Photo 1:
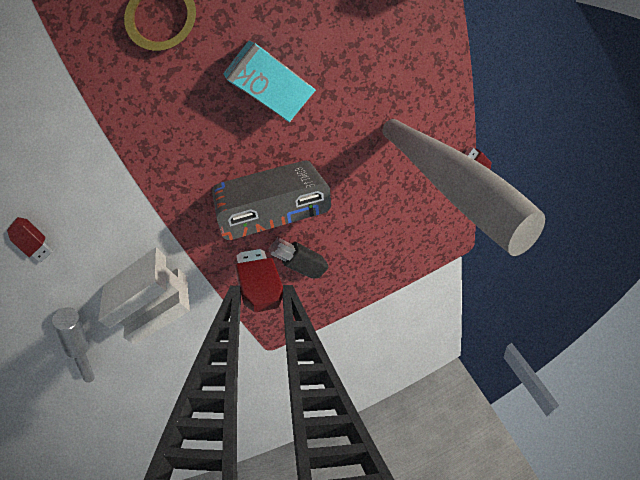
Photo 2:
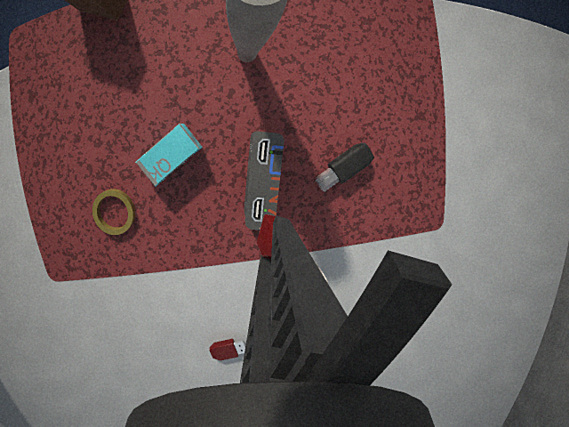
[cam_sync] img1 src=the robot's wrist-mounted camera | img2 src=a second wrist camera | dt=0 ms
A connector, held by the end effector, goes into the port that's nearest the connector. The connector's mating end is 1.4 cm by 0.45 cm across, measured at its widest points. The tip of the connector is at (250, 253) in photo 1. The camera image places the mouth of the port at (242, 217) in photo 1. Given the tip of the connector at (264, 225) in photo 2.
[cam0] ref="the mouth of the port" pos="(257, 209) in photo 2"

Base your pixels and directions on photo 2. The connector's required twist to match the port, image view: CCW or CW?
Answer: CCW
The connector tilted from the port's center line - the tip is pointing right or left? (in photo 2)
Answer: left
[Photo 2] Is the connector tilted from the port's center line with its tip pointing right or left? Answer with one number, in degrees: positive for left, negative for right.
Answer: 5
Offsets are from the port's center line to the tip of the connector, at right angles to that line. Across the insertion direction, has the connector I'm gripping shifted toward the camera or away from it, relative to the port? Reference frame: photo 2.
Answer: It has shifted away from the camera.
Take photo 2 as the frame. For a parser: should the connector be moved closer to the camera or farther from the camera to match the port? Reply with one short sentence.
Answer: It should be moved closer to the camera.
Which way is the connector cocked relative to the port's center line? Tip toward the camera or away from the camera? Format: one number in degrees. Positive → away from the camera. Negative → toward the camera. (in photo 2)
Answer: -2
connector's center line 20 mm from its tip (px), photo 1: (259, 283)
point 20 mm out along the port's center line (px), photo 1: (249, 238)
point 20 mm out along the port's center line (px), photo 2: (259, 218)
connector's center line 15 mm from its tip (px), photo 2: (269, 234)
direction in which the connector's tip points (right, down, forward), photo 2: [-0.24, -0.28, 0.93]
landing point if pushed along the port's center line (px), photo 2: (260, 212)
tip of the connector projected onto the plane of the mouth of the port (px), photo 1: (241, 221)
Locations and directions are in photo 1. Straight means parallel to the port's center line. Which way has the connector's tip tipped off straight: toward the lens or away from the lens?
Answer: Toward the lens, by 5°.
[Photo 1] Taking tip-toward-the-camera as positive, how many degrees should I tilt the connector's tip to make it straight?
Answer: -5 degrees
